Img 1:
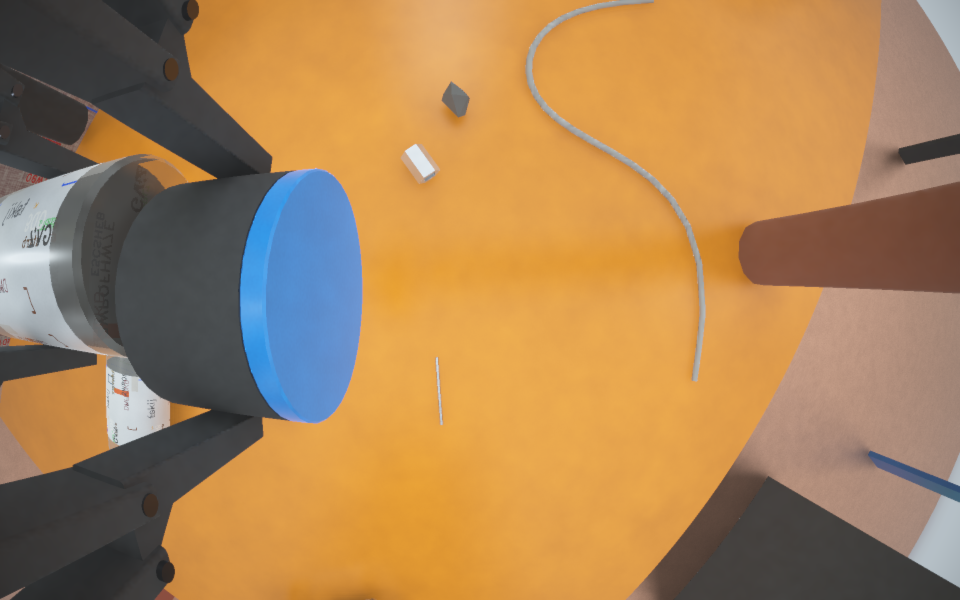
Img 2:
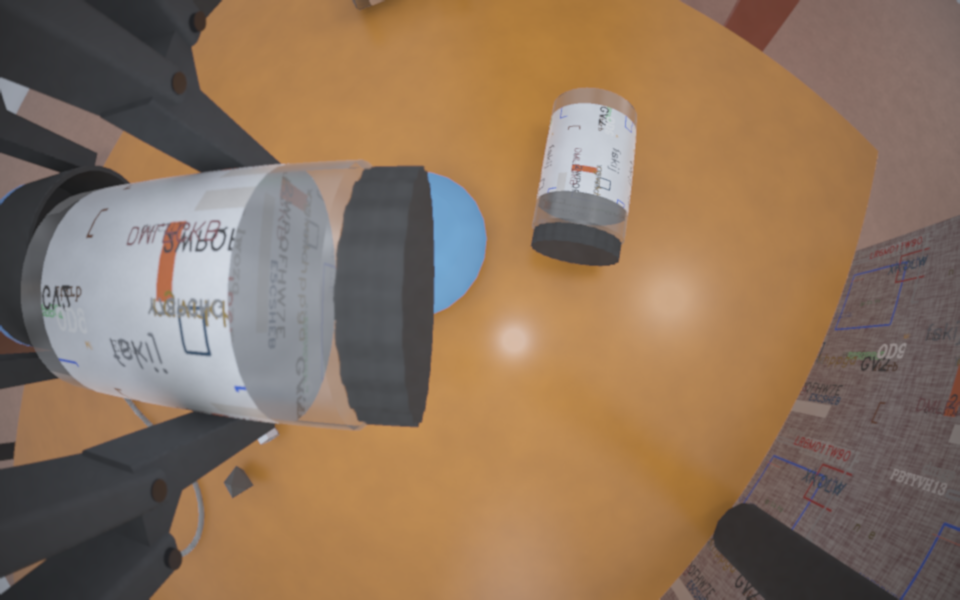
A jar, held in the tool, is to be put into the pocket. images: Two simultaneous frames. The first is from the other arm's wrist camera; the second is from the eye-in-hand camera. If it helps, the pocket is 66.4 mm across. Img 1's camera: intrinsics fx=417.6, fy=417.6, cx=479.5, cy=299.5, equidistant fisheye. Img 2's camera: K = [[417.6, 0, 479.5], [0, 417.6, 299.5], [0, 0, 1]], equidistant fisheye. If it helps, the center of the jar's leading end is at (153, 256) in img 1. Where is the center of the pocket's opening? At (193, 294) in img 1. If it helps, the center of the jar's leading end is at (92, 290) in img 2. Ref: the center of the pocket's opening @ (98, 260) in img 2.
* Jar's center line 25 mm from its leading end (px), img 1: (109, 258)
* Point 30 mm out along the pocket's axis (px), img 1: (135, 293)
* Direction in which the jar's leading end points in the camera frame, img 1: [1.00, 0.02, -0.01]
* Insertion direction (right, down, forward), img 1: [1.00, 0.02, -0.01]
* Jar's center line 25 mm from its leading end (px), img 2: (137, 291)
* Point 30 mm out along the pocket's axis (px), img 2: (149, 258)
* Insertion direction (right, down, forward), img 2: [-1.00, -0.02, -0.02]
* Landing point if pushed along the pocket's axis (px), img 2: (76, 290)
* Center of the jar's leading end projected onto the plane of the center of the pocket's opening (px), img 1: (175, 255)

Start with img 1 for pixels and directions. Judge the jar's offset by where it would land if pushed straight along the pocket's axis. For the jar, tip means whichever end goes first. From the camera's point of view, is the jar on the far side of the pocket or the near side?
The near side
